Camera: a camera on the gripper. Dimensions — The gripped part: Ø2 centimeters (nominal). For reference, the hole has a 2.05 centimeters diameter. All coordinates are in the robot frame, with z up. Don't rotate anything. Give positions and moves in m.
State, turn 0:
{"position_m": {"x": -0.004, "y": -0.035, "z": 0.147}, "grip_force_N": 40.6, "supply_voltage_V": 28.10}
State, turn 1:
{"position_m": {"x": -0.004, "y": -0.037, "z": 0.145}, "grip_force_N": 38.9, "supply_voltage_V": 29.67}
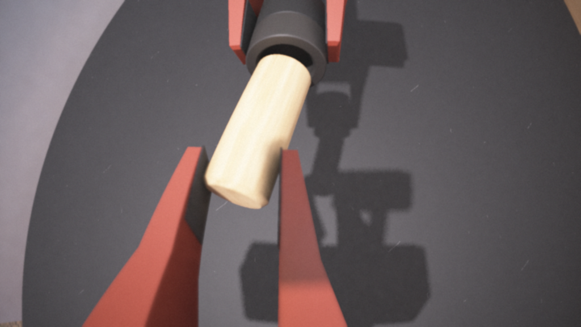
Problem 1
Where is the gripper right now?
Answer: {"x": -0.004, "y": -0.037, "z": 0.145}
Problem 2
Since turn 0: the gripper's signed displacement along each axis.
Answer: {"x": 0.000, "y": -0.002, "z": -0.002}
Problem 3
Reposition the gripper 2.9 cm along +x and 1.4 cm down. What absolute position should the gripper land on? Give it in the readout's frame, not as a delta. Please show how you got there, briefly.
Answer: Now at {"x": -0.004, "y": -0.037, "z": 0.145}
Move by {"x": 0.029, "y": 0.000, "z": -0.014}
x: -0.004 + 0.029 = 0.025
y: -0.037 + 0.000 = -0.037
z: 0.145 - 0.014 = 0.131
Final answer: {"x": 0.025, "y": -0.037, "z": 0.131}
